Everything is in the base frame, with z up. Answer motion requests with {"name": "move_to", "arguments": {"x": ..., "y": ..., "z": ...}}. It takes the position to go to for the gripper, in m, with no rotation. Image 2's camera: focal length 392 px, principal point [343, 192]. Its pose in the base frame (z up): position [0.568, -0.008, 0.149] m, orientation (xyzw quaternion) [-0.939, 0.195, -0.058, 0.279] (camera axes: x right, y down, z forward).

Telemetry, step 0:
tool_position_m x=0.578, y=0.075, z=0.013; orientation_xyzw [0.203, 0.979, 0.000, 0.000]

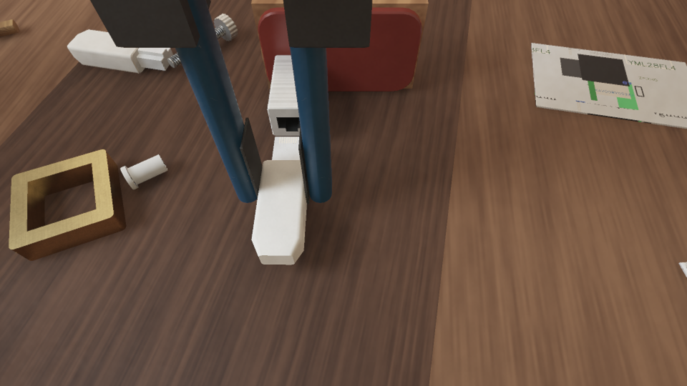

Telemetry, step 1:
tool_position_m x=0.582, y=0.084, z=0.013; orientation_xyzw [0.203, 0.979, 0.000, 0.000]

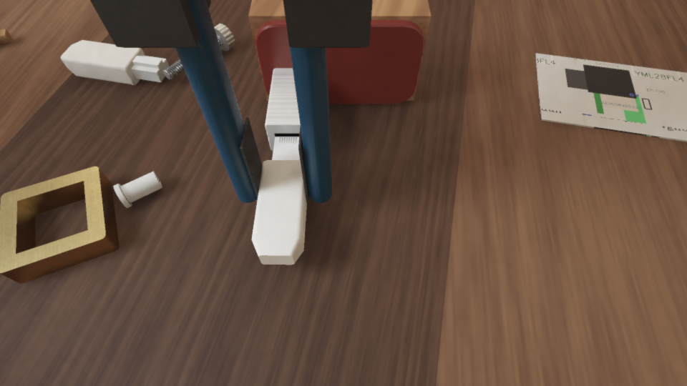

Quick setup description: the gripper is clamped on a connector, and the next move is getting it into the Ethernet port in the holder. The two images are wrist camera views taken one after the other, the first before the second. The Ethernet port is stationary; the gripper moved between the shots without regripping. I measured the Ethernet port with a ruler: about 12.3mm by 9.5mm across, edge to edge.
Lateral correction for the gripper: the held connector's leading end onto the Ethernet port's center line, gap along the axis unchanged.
{"name": "move_to", "arguments": {"x": 0.582, "y": 0.084, "z": 0.013}}

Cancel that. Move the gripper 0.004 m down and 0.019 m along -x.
{"name": "move_to", "arguments": {"x": 0.563, "y": 0.084, "z": 0.009}}

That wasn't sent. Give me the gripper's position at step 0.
x=0.578, y=0.075, z=0.013

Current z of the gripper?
0.013
